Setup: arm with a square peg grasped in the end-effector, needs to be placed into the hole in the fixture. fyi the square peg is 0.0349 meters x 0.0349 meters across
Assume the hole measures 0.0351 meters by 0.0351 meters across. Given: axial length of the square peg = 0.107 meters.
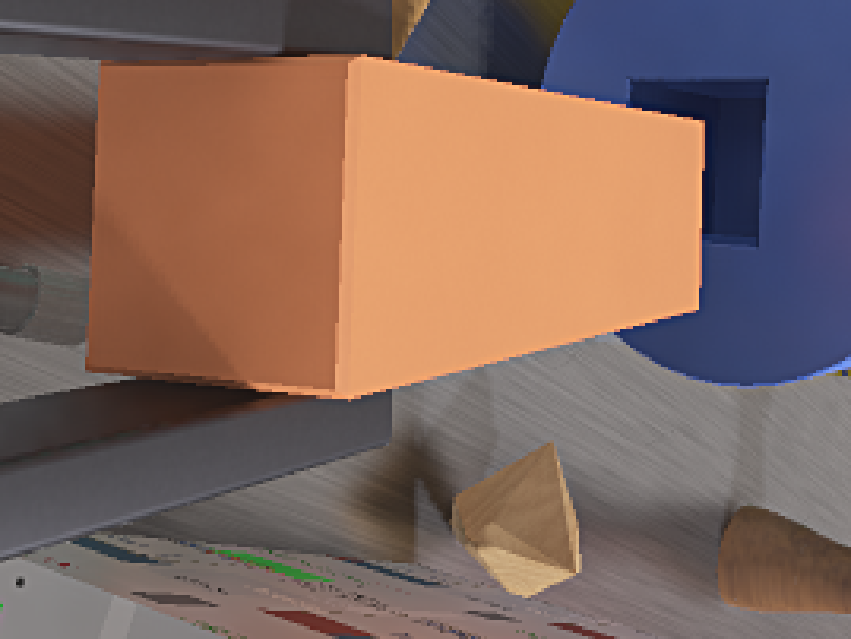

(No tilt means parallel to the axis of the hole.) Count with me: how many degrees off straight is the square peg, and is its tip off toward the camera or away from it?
11 degrees, away from the camera.

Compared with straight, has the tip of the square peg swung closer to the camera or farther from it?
farther

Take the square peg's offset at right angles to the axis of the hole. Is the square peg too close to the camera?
Yes.

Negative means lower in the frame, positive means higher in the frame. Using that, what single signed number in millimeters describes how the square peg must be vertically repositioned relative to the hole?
+11.4 mm

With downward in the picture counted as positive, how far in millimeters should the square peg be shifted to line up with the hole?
-11.4 mm
